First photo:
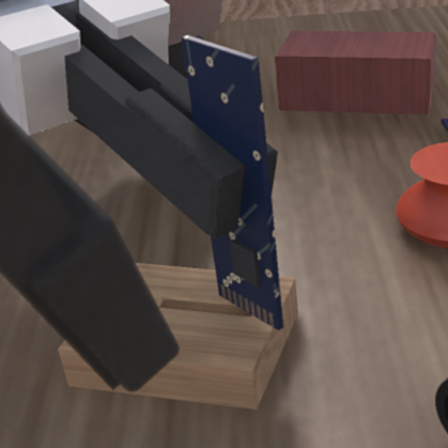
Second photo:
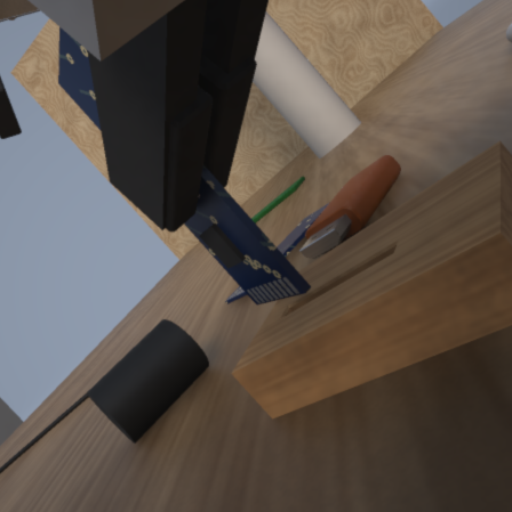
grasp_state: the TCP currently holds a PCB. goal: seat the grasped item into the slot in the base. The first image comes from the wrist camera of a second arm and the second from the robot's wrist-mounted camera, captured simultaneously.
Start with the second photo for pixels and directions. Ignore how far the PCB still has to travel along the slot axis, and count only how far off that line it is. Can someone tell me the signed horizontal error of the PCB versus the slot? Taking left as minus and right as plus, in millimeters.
-8.3 mm
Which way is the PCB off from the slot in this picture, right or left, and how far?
Left, 8.3 mm
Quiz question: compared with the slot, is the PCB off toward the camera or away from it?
Away from it
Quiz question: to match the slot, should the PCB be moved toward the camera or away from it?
Toward it
